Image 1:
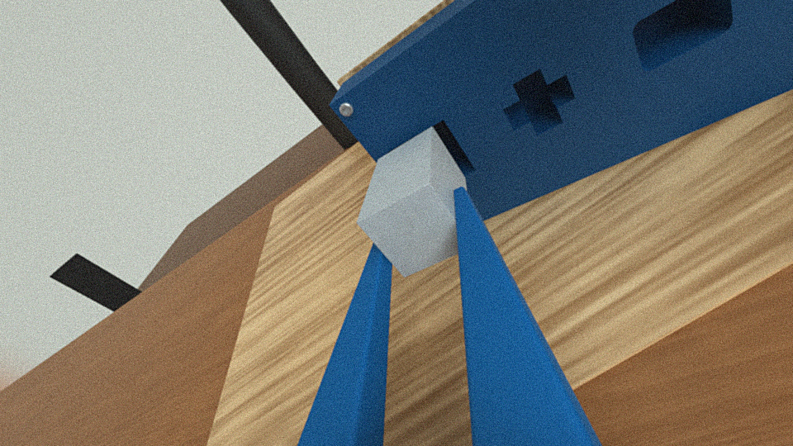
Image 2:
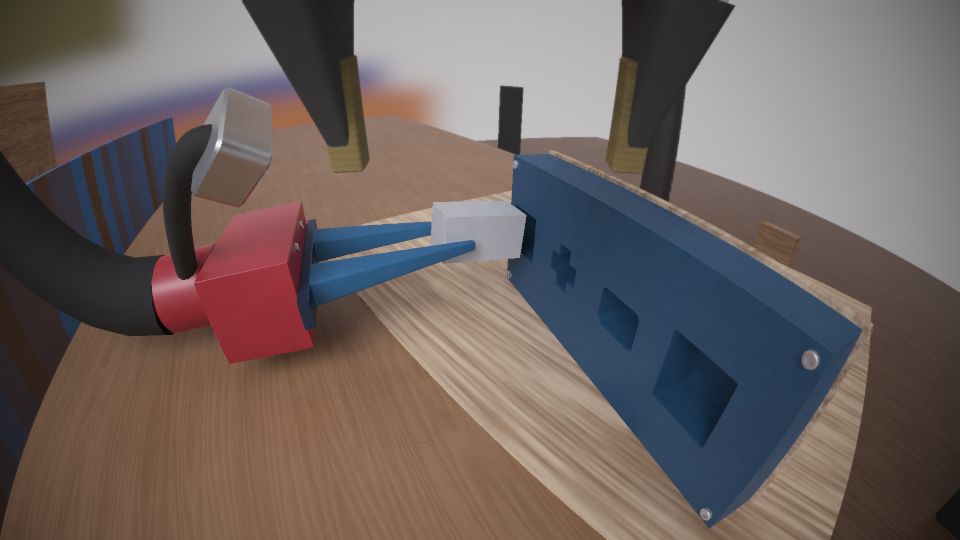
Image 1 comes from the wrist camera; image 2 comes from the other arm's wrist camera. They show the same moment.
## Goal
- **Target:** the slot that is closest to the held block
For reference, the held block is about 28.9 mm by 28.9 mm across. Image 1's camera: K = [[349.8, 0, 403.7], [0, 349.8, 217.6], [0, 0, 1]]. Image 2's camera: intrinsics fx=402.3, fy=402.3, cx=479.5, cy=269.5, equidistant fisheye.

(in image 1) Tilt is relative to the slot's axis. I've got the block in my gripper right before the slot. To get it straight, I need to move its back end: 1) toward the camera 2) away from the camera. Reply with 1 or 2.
2
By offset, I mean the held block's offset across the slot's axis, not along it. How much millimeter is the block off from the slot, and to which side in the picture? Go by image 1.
4.5 mm to the left
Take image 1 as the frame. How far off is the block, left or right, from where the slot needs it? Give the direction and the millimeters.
4.5 mm left
